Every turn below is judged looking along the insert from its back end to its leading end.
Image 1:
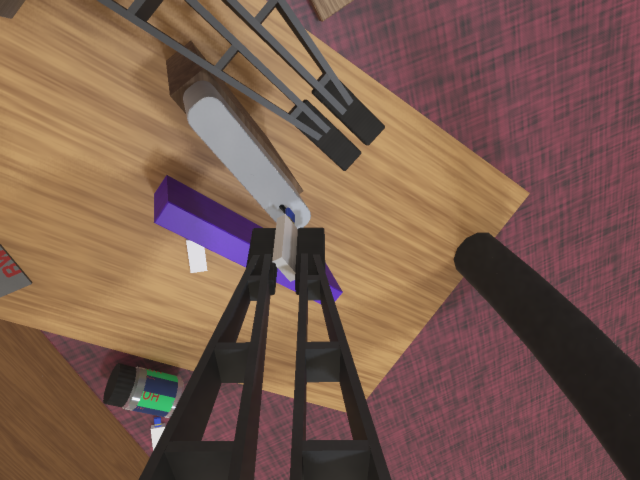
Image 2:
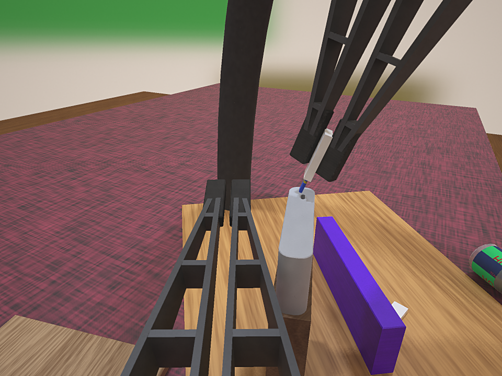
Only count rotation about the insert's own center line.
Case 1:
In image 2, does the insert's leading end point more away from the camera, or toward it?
away

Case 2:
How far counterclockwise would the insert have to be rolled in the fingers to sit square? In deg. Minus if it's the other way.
-31

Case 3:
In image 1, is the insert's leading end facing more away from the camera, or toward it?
away

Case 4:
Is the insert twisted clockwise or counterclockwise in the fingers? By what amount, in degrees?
counterclockwise, 31 deg
